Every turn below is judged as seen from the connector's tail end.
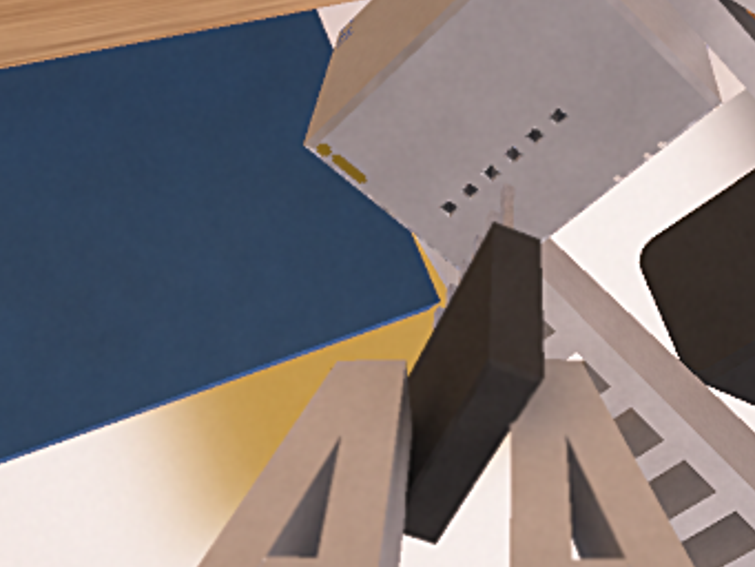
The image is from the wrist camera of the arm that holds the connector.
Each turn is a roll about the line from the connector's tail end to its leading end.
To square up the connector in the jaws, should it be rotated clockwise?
no
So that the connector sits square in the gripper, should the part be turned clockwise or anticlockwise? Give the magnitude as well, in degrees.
26° anticlockwise
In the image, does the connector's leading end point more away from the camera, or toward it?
away
